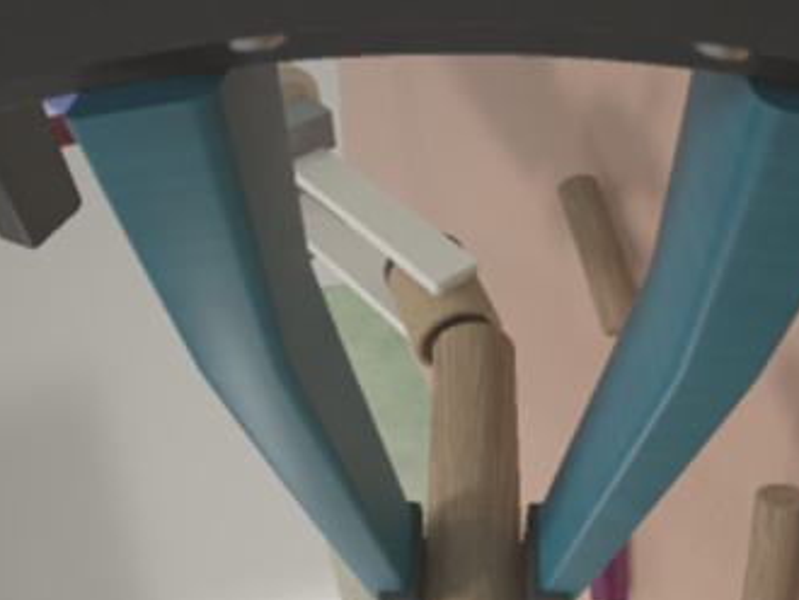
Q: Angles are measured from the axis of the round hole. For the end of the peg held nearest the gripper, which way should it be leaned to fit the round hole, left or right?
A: right
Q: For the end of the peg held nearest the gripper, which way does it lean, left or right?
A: left
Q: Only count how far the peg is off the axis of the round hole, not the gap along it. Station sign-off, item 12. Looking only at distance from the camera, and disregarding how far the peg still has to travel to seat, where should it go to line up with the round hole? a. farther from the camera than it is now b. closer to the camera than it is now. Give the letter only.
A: a
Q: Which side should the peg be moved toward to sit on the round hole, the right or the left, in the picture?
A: left
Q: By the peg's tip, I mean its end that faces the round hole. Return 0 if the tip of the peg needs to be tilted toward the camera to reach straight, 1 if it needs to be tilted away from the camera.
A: 0
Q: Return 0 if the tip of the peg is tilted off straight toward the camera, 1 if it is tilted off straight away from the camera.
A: 1
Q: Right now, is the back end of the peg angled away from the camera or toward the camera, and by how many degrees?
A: Toward the camera, 7 degrees
